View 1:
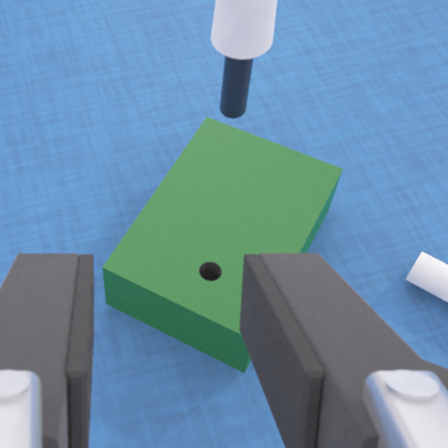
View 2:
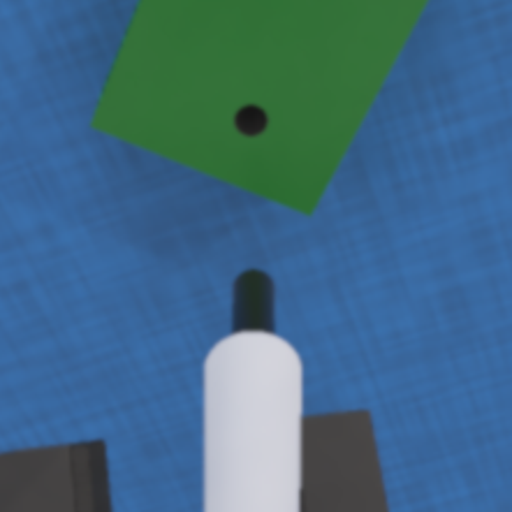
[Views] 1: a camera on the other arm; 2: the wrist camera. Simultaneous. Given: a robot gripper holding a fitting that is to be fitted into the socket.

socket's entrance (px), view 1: (210, 271)
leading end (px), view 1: (232, 109)
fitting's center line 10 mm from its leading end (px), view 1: (238, 62)
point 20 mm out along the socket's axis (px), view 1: (217, 216)
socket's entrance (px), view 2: (251, 120)
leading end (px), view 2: (253, 285)
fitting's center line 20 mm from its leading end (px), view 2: (252, 409)
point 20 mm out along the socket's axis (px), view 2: (251, 181)
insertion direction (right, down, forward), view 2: [-0.01, -0.49, 0.87]
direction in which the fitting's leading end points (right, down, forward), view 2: [0.00, -0.50, 0.87]
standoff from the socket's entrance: 47 mm
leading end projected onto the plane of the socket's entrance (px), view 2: (251, 112)
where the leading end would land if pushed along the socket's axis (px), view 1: (211, 266)
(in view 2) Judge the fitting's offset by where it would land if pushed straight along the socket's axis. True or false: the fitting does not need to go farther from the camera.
False
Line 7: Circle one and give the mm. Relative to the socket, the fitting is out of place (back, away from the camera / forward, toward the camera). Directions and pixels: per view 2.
Forward, toward the camera, 1 mm
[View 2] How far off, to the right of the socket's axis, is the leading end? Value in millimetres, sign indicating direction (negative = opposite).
0
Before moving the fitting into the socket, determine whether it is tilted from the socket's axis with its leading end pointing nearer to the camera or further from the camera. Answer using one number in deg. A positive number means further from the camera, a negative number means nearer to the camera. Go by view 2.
-1
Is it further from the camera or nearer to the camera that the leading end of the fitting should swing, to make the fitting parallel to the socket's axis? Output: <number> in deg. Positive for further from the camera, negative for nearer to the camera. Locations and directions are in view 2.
+1
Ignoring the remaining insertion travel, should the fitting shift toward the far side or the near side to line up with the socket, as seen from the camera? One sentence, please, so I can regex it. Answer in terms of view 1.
It should shift toward the near side.
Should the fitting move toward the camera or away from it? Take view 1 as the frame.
toward
